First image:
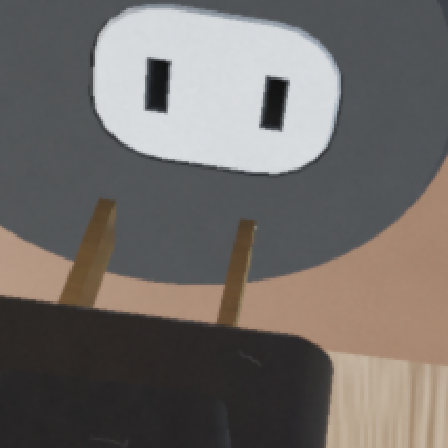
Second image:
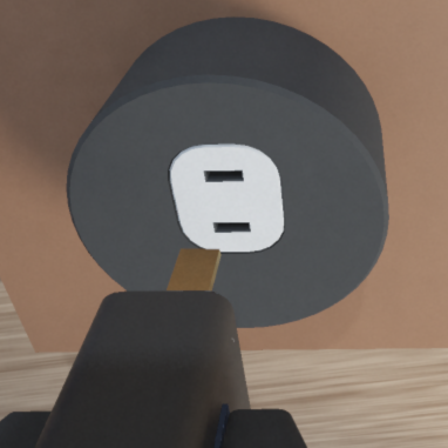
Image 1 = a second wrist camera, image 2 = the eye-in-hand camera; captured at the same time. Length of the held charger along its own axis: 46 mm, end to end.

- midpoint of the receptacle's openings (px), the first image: (216, 94)
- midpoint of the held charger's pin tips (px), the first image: (177, 230)
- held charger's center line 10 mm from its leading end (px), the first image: (152, 313)
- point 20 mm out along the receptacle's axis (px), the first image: (178, 222)
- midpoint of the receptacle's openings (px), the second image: (228, 202)
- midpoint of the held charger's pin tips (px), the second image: (207, 278)
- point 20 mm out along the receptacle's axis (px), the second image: (208, 274)
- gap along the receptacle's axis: 21.1 mm
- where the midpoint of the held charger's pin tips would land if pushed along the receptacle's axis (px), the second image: (228, 202)
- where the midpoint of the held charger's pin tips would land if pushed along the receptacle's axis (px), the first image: (216, 95)
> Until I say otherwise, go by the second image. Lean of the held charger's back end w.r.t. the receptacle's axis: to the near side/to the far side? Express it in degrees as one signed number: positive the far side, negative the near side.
0
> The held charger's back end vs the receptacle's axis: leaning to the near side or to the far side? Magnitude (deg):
0 degrees
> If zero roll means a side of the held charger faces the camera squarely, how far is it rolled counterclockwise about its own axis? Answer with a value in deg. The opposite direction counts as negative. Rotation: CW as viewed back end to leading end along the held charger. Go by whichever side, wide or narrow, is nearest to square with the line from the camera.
19
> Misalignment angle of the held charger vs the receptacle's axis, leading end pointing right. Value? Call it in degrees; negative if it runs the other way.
0
